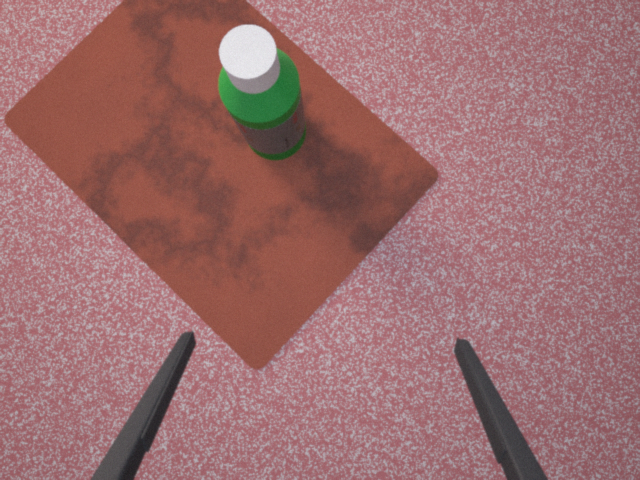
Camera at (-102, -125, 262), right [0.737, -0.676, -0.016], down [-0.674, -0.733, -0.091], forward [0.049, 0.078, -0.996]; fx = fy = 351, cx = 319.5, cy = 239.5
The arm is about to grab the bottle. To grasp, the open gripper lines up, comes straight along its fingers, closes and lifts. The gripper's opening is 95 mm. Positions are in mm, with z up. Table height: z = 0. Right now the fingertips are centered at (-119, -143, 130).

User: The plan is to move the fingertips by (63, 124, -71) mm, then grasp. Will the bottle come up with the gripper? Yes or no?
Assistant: Yes

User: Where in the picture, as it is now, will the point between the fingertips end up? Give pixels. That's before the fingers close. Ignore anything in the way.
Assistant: (262, 91)

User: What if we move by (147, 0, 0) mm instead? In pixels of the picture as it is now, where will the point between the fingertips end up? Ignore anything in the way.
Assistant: (604, 78)

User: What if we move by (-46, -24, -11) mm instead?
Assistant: (279, 465)

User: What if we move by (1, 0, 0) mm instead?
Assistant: (325, 339)
